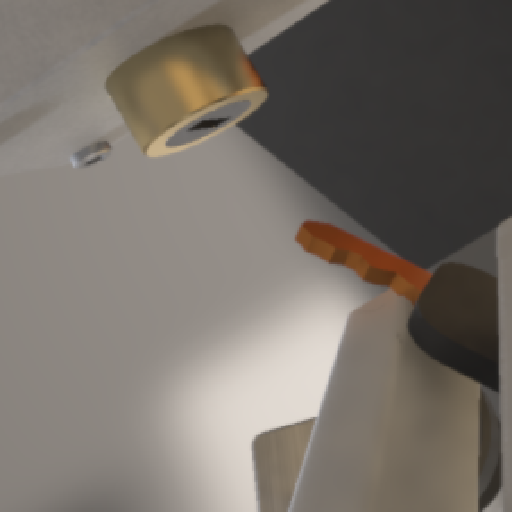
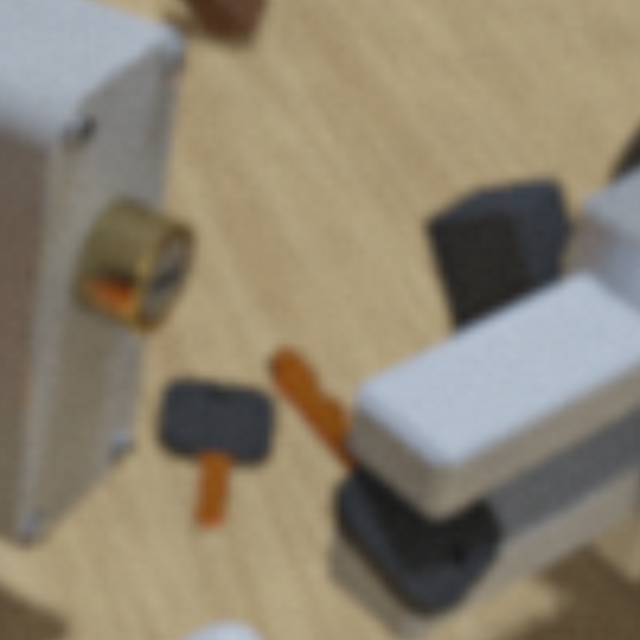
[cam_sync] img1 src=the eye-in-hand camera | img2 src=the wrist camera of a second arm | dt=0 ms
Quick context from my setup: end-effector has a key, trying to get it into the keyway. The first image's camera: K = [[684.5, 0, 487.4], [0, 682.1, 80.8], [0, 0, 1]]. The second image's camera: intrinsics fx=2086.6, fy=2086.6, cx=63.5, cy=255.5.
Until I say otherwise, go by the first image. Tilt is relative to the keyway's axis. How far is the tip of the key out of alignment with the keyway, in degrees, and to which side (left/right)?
30 degrees, left
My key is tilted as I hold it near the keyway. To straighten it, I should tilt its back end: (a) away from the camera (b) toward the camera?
a
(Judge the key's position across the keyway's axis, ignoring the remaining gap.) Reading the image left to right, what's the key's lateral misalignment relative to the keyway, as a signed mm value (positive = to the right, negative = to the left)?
+3.7 mm
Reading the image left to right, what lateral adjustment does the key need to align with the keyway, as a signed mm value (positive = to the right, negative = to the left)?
-3.7 mm
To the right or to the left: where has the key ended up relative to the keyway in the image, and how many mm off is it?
To the right, 3.7 mm
